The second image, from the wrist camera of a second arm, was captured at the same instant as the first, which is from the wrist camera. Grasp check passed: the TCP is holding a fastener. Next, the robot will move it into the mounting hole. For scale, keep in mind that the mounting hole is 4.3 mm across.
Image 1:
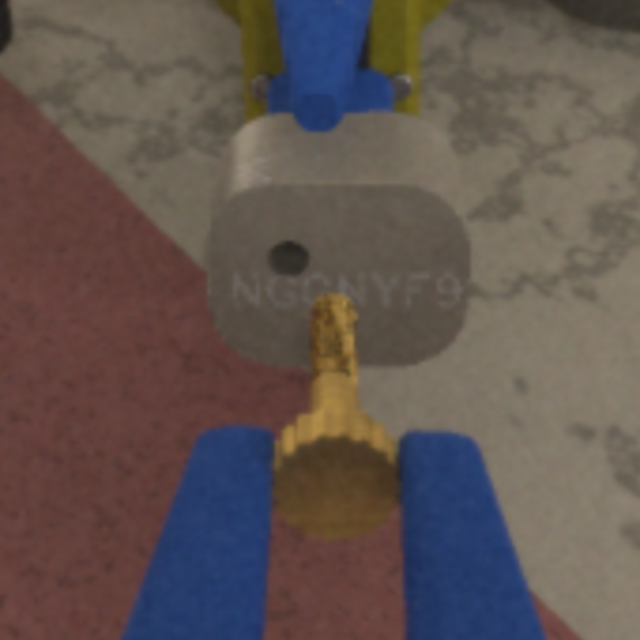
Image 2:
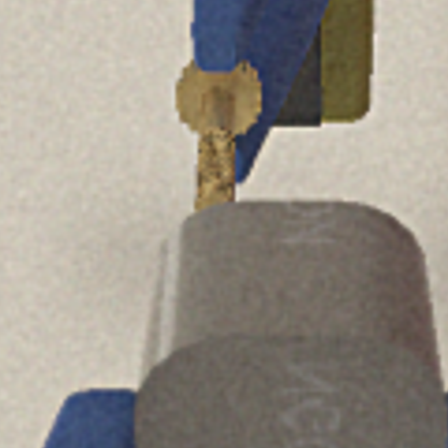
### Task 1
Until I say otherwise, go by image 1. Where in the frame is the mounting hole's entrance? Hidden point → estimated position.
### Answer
x=288, y=259
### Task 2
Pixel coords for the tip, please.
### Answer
x=332, y=311
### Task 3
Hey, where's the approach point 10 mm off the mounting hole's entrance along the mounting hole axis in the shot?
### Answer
x=284, y=315
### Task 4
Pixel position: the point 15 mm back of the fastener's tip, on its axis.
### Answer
x=334, y=414
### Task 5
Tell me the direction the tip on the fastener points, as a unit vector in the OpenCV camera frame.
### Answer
[0.02, -0.36, 0.93]
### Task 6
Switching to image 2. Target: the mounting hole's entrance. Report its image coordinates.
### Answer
x=263, y=282
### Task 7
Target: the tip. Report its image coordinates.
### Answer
x=214, y=210
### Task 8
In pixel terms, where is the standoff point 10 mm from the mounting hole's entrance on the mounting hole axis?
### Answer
x=265, y=210
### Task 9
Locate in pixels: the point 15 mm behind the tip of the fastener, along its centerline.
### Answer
x=217, y=128
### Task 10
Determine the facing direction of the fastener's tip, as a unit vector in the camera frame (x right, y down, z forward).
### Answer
[0.04, 0.44, -0.90]
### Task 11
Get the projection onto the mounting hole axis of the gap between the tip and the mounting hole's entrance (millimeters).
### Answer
16.6
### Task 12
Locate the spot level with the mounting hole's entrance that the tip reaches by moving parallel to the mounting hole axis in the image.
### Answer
x=204, y=327
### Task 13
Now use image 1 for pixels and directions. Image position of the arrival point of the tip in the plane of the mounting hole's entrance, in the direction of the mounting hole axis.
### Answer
x=334, y=216
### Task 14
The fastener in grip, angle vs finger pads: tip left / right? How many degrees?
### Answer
1 degree left
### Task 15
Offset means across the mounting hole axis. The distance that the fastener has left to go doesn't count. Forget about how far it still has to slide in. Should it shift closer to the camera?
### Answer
No
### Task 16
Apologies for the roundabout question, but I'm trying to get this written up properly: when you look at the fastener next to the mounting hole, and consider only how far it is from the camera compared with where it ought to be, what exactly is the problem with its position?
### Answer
It's too close to the camera
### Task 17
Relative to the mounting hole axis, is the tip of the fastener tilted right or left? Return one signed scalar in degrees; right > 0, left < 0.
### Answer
-1
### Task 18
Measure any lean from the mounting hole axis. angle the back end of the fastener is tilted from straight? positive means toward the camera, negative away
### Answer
+2°
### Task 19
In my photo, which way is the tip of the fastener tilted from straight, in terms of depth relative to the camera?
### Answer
Away from the camera
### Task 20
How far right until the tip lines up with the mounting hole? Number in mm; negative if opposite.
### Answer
-4.4
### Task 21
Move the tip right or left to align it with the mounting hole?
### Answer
Left
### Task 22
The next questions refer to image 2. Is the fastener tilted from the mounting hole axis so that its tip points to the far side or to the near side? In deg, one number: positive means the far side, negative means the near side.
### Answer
-1
